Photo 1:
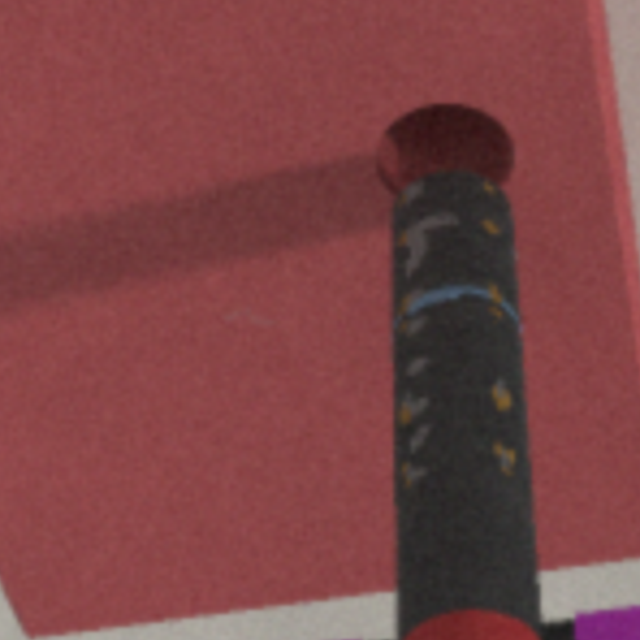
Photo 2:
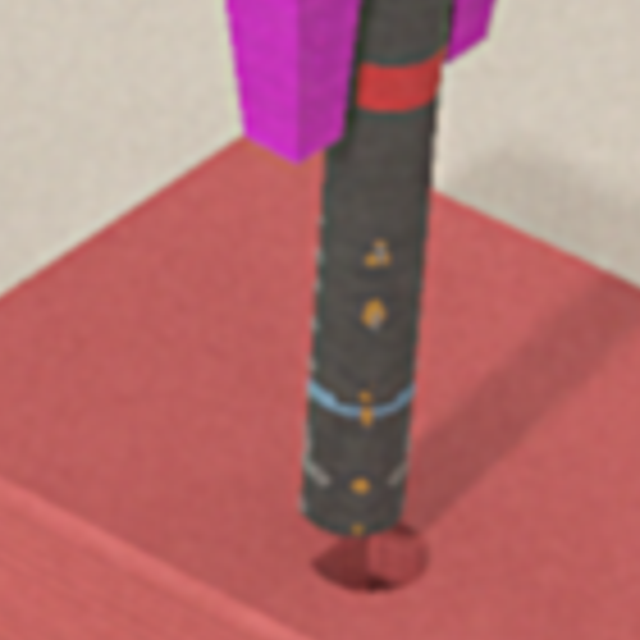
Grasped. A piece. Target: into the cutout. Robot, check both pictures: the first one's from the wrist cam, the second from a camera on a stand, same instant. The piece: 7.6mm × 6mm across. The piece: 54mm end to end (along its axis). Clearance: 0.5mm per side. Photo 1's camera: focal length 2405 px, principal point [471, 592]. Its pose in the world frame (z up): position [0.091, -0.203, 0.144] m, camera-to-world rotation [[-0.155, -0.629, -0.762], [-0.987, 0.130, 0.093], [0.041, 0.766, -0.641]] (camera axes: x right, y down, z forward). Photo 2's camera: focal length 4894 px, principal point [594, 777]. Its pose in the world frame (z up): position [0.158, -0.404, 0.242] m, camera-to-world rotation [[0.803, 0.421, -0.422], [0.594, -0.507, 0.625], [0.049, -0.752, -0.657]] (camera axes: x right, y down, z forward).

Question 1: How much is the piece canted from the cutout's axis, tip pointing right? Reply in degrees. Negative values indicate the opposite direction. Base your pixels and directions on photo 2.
-2
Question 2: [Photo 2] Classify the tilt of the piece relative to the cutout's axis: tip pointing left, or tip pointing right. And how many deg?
Left, 2°
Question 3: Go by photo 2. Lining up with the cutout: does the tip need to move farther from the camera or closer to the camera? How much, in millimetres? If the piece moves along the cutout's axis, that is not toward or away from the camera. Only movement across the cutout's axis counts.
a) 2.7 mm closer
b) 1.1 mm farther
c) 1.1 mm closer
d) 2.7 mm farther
c
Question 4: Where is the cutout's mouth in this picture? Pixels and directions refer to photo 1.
[445, 158]
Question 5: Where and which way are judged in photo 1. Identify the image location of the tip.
[451, 219]
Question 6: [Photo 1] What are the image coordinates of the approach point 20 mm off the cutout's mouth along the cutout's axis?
[457, 388]
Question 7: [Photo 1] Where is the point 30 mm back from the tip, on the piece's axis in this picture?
[467, 573]
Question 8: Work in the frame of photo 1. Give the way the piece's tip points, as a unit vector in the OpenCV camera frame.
[-0.03, -0.73, 0.68]
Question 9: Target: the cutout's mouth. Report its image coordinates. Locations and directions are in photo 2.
[370, 554]
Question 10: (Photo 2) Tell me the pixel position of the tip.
[351, 502]
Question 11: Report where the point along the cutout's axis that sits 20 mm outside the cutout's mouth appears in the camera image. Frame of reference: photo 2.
[375, 322]
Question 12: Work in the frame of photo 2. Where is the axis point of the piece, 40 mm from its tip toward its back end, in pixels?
[388, 26]
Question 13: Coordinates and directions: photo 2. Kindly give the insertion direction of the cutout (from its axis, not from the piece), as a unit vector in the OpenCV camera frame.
[-0.05, 0.75, 0.66]
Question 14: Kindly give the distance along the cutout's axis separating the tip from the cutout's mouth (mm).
3.7 mm
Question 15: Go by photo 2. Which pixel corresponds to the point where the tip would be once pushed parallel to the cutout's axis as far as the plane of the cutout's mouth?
[350, 544]
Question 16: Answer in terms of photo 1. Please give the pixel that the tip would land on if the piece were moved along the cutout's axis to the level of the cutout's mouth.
[449, 180]
